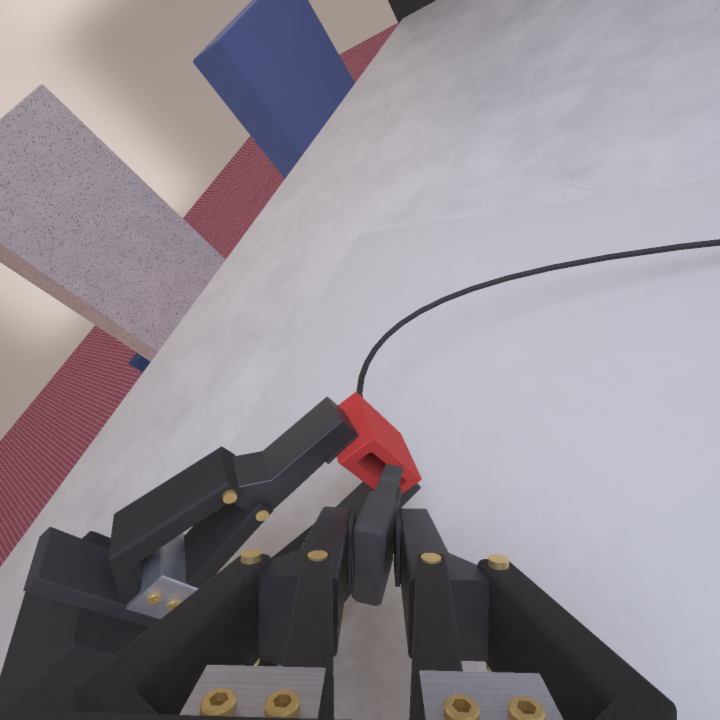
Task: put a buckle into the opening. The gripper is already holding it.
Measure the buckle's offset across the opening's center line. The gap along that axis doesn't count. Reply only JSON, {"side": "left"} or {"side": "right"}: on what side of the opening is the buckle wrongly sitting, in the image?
{"side": "right"}

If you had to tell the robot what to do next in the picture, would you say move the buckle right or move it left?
I'd say move it left.

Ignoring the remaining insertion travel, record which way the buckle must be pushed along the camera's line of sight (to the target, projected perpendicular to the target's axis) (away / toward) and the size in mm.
Toward, 3.3 mm

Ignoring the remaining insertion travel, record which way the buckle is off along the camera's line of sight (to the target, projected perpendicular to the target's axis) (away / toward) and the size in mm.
Away, 3.3 mm

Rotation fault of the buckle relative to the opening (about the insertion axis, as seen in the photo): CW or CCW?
CW

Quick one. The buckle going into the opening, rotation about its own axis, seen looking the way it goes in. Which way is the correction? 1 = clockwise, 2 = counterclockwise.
2

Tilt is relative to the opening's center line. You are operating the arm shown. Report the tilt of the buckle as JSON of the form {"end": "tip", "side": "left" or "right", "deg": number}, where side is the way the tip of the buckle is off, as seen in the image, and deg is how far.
{"end": "tip", "side": "right", "deg": 23}

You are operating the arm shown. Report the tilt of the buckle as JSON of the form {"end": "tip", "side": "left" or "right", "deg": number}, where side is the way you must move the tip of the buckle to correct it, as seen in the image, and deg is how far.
{"end": "tip", "side": "left", "deg": 23}

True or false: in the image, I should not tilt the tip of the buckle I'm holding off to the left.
False

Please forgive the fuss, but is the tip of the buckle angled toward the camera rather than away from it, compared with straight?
No

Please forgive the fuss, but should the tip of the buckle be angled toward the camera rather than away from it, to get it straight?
Yes
